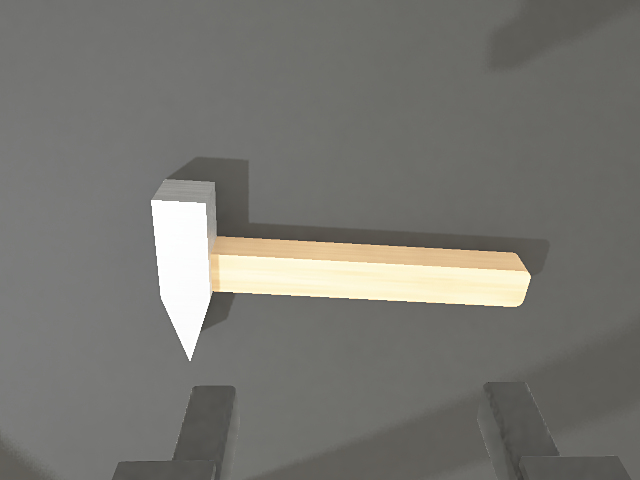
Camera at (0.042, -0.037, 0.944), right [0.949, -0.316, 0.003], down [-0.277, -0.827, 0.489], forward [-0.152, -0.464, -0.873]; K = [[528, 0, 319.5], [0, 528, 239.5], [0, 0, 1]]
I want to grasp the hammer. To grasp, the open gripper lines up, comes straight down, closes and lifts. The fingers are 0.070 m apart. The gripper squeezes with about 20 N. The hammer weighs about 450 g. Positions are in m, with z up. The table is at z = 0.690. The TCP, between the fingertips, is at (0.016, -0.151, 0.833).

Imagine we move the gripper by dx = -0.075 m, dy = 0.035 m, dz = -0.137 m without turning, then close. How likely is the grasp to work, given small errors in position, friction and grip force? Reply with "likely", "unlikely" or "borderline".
likely

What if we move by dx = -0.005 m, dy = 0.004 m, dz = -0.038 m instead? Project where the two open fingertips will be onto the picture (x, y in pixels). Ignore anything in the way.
(236, 316) and (434, 313)

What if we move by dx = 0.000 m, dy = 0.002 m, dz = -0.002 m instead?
(236, 391) and (475, 388)

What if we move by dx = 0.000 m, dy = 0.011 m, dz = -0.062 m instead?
(249, 262) and (431, 259)
